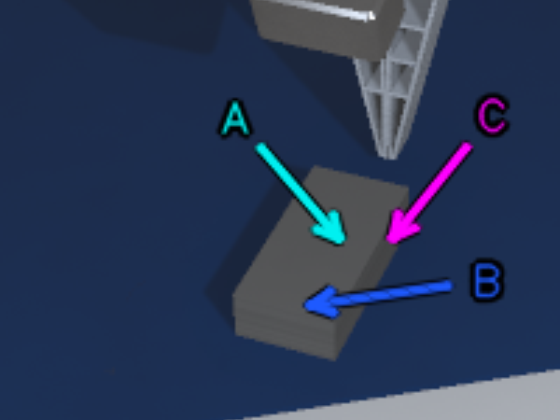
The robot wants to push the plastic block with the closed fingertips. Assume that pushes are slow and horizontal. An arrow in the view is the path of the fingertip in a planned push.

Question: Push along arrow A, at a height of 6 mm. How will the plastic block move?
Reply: It slides, and turns clockwise by about 25° (seen from above).
